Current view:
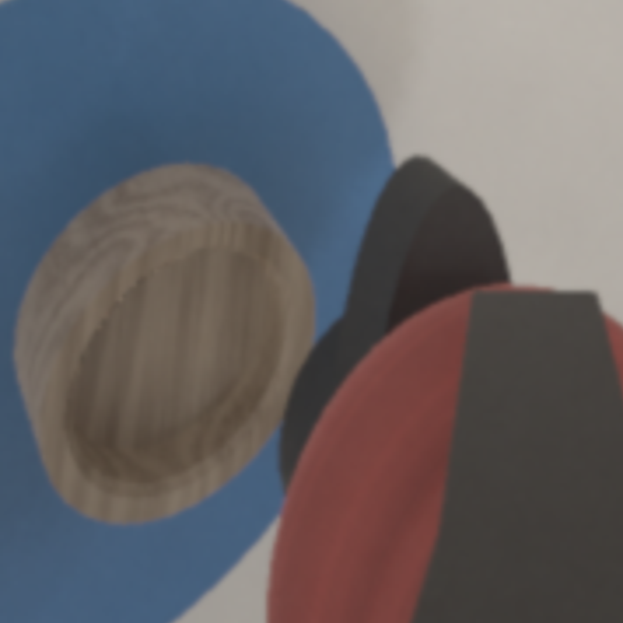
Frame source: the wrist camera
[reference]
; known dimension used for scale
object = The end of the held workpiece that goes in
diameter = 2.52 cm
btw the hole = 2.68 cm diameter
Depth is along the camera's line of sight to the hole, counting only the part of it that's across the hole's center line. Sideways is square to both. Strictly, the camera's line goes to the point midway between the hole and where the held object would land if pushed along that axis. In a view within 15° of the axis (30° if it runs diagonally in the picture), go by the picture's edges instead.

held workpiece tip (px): (379, 407)
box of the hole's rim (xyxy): [74, 254, 288, 488]
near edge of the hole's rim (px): (138, 290)
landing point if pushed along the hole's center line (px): (301, 294)
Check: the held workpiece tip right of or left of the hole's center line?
right
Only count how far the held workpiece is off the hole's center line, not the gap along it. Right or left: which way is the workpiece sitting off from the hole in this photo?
right
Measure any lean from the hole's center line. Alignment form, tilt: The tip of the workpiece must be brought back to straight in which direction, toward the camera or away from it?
The tip must be brought back 8° toward the camera.
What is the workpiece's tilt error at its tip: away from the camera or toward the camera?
The tip is off by 8° away from the camera.
